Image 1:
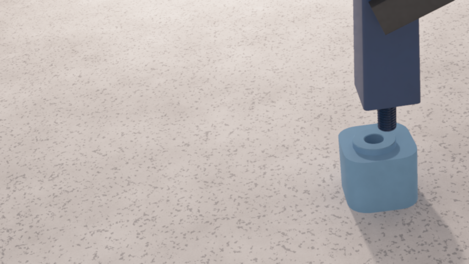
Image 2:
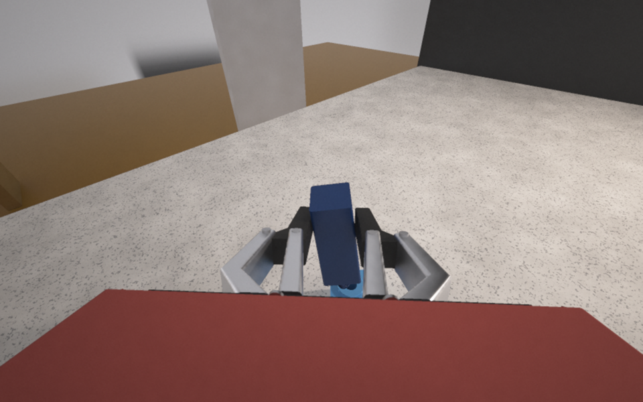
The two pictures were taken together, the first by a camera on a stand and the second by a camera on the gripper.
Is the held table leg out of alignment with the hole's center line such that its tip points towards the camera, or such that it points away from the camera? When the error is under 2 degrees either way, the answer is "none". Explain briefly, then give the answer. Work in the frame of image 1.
If it were straight, the held table leg would be seen about 61° from end-on
It's seen about 54° from end-on
Its upper end leans 61 - 54 = 7° towards the camera, so its tip points away from the camera
=> away
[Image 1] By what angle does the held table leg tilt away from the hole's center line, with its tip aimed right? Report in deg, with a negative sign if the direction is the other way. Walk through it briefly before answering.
Tip at (387, 126)
50 mm back along its center line: (385, 42)
If it were straight, that would be at (383, 37)
The difference has a component of 1.2 px right
At about 2.1 px/mm, that's 1.2 / 2.1 = 0.6 mm
Its upper end leans asin(0.6 / 50) = 1° that way, so its tip points left
=> -1
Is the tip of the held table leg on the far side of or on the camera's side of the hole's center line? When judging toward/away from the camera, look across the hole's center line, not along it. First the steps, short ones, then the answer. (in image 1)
Image 1: tip at (387, 126), hole at (373, 138)
Image 2: tip at (343, 284), hole at (350, 284)
Let g be the gap along the axis, d the offset away from image 1's camera, and s the offset to the right in image 1
s ≈ 7.1 mm
In image 1 it looks 6.0 mm out along the axis: 0.87 g + 0.49 d - 0.01 s = 6.0
In image 2 it looks -5.8 mm across the axis (right is positive): 1.0 d - 0.02 s = -5.8
Solving: g = 10.2 mm, d = -5.7 mm
=> camera's side
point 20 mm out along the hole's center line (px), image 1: (372, 105)
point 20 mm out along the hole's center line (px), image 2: (352, 271)
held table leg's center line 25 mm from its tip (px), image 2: (340, 266)
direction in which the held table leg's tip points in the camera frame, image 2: [0.14, 0.76, 0.63]
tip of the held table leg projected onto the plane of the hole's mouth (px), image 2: (343, 290)
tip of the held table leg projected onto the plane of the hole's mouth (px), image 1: (387, 143)
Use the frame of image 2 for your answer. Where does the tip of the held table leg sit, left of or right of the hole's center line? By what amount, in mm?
6.0 mm left
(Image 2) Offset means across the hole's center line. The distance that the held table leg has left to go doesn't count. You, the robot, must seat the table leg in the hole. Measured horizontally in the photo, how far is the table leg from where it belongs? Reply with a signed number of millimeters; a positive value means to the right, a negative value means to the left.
-6.0 mm
